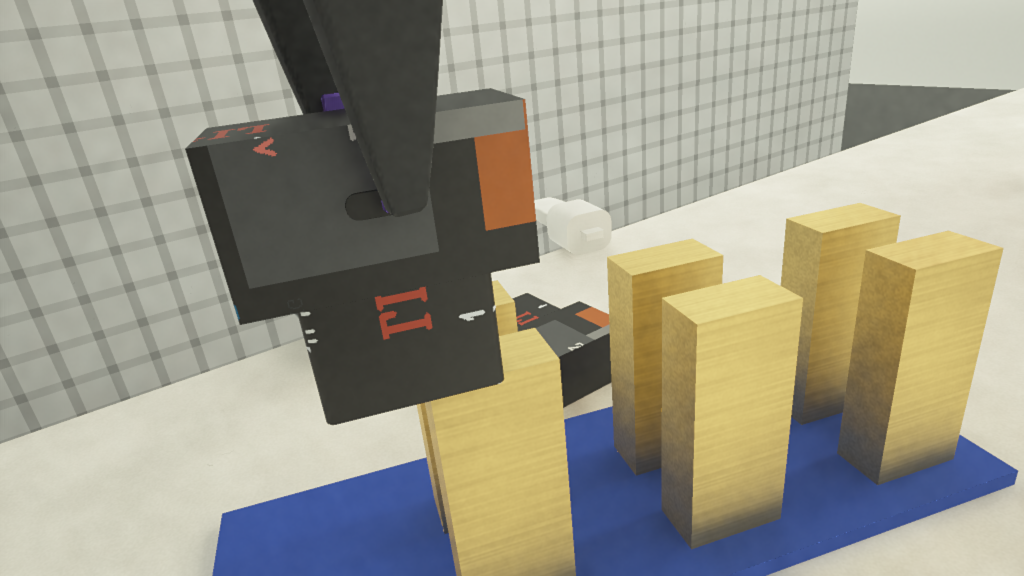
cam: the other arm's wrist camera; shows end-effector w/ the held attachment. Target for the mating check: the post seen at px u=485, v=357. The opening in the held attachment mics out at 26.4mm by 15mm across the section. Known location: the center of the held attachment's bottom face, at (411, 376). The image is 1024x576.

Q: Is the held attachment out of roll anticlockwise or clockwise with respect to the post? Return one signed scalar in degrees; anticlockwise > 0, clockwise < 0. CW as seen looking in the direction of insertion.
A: -1

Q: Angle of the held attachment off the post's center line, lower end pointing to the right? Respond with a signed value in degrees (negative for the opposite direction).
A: 0

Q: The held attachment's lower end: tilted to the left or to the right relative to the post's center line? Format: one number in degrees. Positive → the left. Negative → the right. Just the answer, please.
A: 0

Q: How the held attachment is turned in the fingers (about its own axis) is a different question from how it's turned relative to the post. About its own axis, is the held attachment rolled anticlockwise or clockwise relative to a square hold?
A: Clockwise

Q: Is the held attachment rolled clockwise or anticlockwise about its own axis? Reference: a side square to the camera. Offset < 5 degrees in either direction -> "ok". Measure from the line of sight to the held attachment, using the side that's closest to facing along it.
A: ok

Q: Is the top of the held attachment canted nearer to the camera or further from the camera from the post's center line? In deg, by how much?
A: 0 degrees

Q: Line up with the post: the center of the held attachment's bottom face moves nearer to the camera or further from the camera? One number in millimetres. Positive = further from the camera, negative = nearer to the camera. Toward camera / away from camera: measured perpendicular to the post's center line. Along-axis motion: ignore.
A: 3

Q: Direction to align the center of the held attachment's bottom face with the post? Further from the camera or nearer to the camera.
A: Further
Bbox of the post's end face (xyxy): [416, 327, 559, 391]
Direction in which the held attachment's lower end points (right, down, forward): [0.10, 0.91, 0.40]
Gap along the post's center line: 0 mm
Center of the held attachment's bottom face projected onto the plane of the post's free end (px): (411, 377)
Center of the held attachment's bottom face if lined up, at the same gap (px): (485, 356)
